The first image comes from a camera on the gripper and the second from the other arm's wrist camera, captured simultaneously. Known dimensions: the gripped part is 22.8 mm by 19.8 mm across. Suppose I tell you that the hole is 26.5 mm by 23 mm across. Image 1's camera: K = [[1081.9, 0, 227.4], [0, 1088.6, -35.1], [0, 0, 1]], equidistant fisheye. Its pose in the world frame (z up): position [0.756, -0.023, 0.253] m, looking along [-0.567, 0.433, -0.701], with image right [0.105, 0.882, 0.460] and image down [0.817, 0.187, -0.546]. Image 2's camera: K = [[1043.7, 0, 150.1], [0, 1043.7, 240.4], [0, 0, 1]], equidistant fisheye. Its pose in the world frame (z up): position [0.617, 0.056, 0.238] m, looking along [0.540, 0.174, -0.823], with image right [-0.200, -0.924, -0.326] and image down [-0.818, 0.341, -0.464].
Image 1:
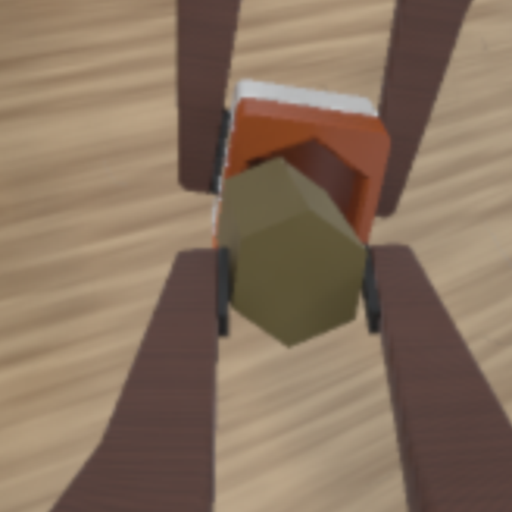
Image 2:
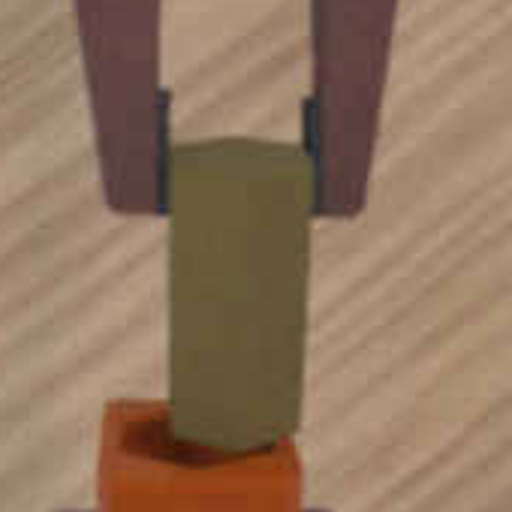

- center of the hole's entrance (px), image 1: [301, 204]
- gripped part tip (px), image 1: [270, 214]
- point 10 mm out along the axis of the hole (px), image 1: [306, 225]
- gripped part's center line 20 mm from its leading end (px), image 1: [283, 242]
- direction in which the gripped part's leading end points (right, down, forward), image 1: [-0.07, -0.02, 1.00]
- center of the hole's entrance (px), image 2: [196, 434]
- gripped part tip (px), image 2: [232, 414]
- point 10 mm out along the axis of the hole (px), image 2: [197, 373]
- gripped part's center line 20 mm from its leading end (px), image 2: [235, 297]
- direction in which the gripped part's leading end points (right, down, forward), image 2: [0.01, 0.94, 0.34]
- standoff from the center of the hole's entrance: 2.5 mm
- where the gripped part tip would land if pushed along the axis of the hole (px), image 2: [232, 429]
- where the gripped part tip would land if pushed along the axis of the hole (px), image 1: [270, 209]

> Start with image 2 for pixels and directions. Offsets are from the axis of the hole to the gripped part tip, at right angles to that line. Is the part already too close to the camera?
No

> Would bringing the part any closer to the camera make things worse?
No

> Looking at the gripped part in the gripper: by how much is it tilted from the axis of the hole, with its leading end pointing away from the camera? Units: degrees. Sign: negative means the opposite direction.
+10

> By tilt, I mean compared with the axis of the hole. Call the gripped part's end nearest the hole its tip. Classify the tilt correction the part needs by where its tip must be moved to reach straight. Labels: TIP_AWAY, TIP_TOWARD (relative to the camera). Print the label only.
TIP_TOWARD
